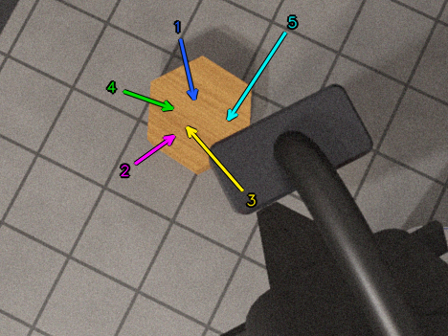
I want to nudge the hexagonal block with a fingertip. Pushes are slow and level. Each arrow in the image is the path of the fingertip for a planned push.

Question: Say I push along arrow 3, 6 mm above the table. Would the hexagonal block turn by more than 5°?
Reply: Yes
